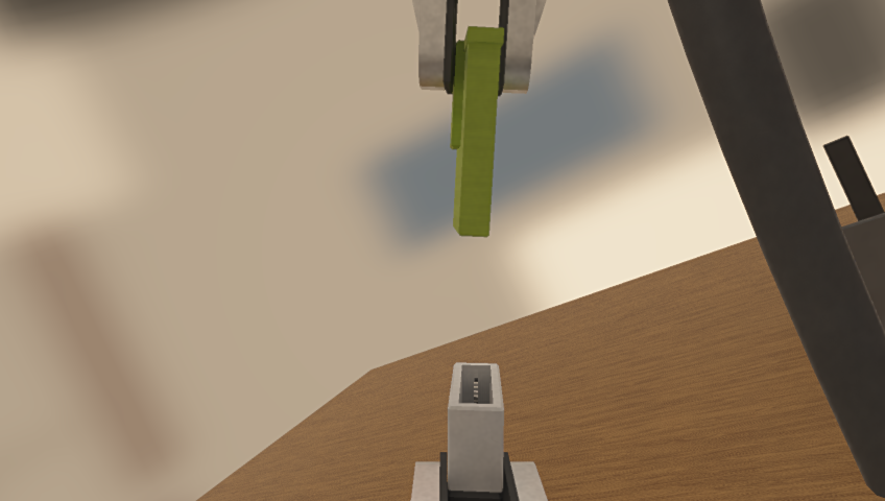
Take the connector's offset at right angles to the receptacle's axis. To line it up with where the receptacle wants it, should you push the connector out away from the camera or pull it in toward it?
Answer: Pull in
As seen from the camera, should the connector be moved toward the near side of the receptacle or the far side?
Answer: near
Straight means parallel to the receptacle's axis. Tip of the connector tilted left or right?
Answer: Left
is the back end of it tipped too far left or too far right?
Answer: right
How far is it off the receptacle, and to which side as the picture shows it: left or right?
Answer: 1 mm to the left
